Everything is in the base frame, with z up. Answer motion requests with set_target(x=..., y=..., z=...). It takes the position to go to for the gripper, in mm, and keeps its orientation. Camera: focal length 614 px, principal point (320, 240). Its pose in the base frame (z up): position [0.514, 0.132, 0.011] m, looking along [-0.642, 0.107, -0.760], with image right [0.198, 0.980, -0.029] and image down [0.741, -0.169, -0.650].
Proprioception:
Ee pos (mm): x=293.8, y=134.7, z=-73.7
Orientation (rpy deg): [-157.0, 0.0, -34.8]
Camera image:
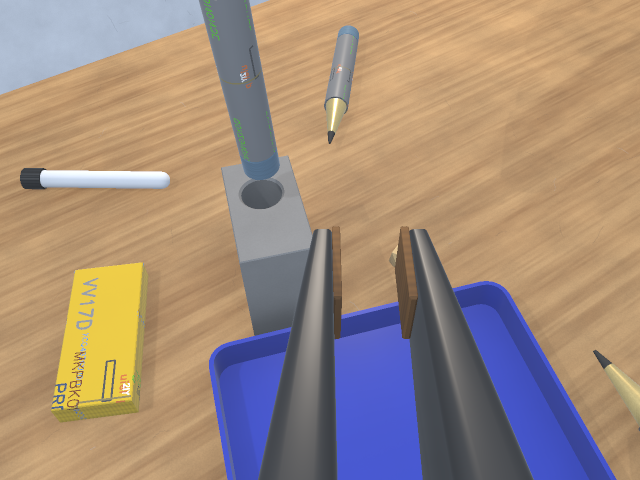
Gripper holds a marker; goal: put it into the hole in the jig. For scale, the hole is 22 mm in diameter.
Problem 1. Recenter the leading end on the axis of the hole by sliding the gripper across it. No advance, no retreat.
set_target(x=291.9, y=132.8, z=-73.7)
